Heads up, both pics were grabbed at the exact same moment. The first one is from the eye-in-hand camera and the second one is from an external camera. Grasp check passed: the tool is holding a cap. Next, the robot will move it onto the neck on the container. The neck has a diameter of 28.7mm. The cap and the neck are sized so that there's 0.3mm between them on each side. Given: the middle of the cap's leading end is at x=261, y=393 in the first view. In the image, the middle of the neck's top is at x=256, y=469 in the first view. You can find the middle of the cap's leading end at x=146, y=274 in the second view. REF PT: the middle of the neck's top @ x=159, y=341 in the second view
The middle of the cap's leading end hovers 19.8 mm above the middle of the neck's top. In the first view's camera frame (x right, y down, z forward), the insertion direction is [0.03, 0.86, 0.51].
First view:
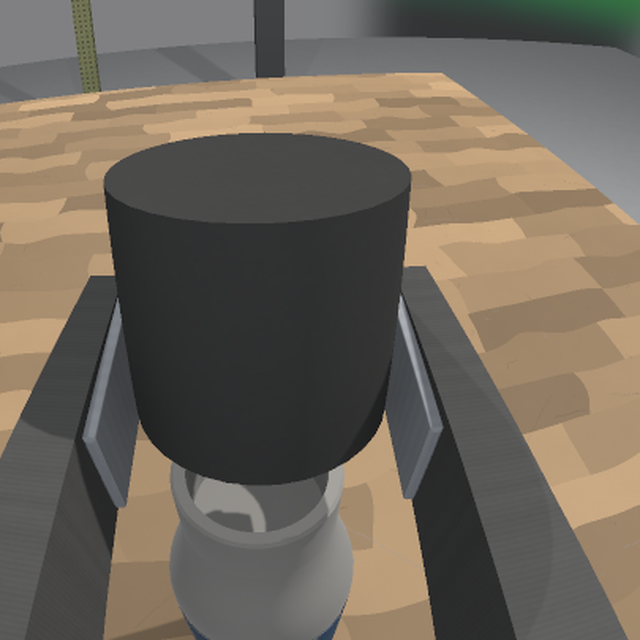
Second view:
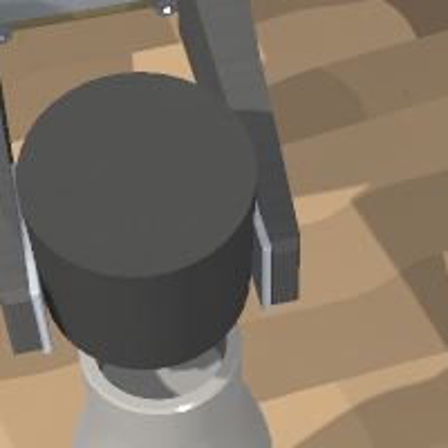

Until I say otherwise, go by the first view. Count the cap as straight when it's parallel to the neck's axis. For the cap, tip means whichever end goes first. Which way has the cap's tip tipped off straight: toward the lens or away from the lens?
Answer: Toward the lens, by 10°.
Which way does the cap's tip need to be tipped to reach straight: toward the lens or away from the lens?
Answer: Away from the lens, by 10°.
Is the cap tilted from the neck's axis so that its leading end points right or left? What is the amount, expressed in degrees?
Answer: 1 degree left
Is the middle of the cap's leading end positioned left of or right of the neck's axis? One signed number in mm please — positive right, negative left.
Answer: +1.1
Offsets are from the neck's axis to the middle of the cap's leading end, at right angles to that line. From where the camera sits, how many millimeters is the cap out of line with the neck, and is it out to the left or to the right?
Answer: 1.1 mm, to the right
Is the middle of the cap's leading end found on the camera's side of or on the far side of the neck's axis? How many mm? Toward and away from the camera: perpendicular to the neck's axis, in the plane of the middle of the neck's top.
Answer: 0.1 mm to the camera's side
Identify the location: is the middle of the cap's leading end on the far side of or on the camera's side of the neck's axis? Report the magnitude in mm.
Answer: 0.1 mm to the camera's side
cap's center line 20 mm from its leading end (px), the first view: x=258, y=263
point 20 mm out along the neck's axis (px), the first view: x=253, y=392
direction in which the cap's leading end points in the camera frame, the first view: [0.02, 0.93, 0.36]
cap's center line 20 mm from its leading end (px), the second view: x=140, y=212
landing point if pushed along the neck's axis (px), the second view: x=153, y=342
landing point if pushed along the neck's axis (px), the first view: x=263, y=469
